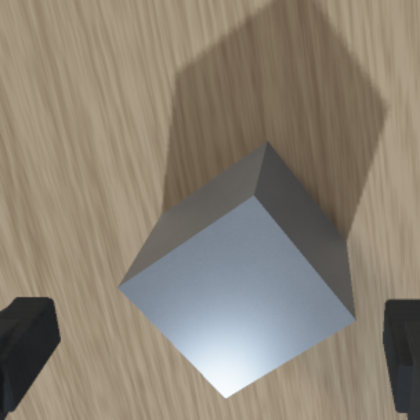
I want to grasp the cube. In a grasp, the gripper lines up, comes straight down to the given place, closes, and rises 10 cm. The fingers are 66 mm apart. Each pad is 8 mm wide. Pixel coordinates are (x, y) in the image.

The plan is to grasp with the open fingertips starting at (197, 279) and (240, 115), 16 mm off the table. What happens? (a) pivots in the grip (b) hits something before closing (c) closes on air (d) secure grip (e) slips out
b
